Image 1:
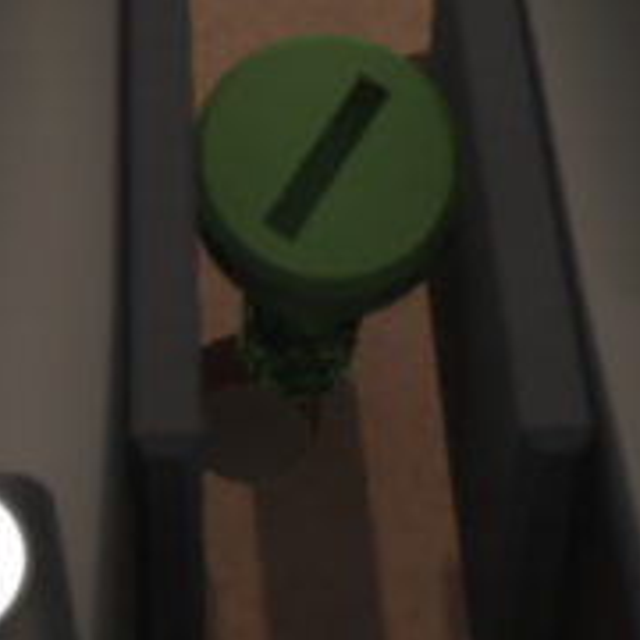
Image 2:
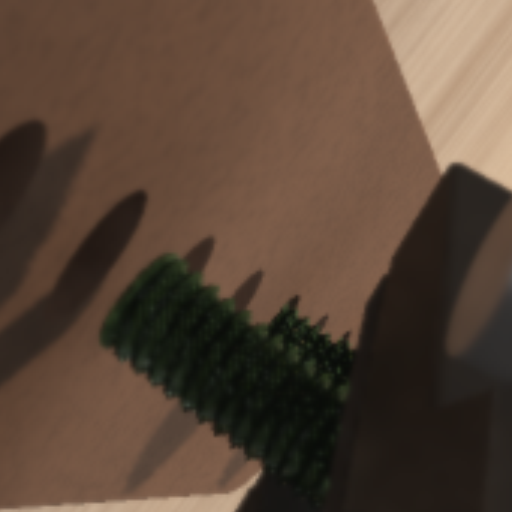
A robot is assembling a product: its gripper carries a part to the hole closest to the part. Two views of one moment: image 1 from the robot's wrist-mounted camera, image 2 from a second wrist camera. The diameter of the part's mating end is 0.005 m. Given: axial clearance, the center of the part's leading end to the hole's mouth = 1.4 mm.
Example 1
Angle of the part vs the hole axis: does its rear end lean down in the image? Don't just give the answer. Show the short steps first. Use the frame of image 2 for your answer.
Tip at (135, 297)
10 mm back along its center line: (335, 454)
If it were straight, that would be at (341, 447)
The difference has a component of 8.8 px down in the image
At about 24.37 px/mm, that's 8.8 / 24.37 = 0.4 mm
Its rear end leans asin(0.4 / 10) = 2° that way, so its tip points up in the image
Answer: yes
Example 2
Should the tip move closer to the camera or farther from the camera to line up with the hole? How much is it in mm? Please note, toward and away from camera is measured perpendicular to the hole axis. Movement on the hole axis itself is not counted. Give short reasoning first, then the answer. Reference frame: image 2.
Image 2: tip at (135, 297), hole at (96, 257)
Image 1: tip at (295, 344), hole at (246, 406)
Let g be the gap along the axis, d the offset away from image 2's camera, and s the offset downward in image 2
s ≈ 0.4 mm
In image 2 it looks 2.1 mm out along the axis: 0.97 g + 0.22 d = 2.1
In image 1 it looks 2.6 mm out along the axis: 0.28 g + 0.8 d - 0.53 s = 2.6
Solving: g = 1.5 mm, d = 3.0 mm
Answer: 3.0 mm closer
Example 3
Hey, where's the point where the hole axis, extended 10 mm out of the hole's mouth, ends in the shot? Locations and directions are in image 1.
(249, 331)
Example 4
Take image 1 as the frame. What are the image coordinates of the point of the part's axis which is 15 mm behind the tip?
(314, 231)
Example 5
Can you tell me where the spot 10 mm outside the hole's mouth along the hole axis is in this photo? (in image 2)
(311, 413)
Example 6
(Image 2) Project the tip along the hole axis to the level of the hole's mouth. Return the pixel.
(105, 275)
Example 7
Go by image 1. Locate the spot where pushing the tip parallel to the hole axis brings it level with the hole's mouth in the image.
(294, 355)
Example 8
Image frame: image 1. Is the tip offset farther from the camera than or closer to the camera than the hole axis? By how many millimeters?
2.4 mm farther
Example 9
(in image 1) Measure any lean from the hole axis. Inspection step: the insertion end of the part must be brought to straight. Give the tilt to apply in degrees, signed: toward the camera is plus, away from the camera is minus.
2°
